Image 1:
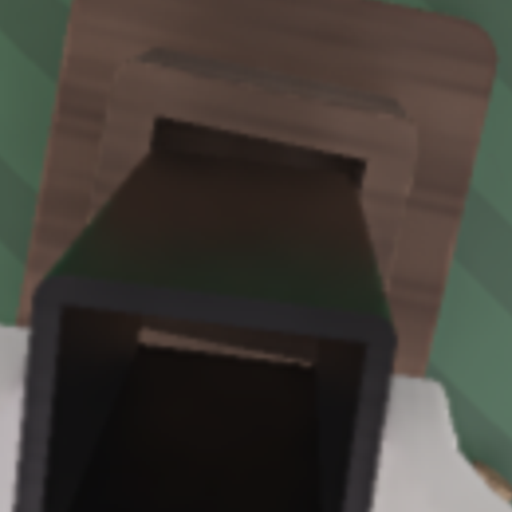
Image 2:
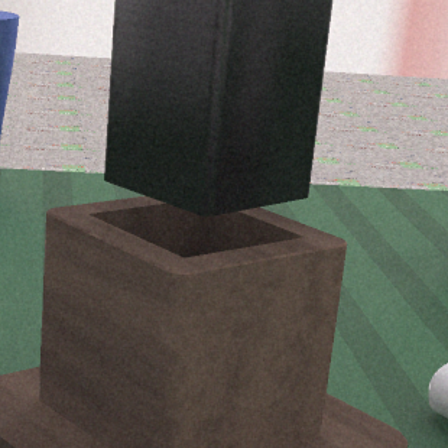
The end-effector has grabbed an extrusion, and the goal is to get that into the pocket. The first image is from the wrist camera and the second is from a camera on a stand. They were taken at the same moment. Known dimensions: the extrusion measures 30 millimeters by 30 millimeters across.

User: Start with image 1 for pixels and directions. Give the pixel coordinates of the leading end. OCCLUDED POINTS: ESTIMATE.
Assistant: (238, 267)

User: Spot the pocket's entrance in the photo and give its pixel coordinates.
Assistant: (240, 242)

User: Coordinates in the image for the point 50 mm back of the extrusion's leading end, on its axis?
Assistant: (221, 348)

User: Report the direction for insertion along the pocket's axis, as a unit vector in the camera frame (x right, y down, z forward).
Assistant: [0.00, -0.23, 0.97]

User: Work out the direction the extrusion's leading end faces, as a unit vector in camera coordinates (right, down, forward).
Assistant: [0.00, -0.23, 0.97]

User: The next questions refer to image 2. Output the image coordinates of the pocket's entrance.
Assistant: (195, 225)

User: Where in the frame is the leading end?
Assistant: (206, 188)

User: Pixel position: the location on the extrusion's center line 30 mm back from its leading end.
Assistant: (220, 33)

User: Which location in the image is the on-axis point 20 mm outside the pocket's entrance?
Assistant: (204, 125)

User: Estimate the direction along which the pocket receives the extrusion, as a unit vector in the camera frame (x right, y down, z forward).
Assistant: [-0.07, 0.92, 0.37]

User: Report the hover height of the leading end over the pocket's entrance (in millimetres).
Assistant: 7.3 mm

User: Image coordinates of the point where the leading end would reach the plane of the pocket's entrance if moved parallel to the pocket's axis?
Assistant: (202, 223)

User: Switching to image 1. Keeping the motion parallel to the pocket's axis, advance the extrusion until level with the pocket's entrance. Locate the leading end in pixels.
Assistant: (240, 258)

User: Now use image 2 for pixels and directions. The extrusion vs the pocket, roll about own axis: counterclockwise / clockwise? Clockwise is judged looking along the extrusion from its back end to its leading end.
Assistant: counterclockwise

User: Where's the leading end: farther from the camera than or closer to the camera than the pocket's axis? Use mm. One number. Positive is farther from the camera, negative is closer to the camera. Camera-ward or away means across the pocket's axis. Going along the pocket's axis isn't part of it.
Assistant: 1.8

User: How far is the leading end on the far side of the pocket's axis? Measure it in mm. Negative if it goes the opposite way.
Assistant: 1.8
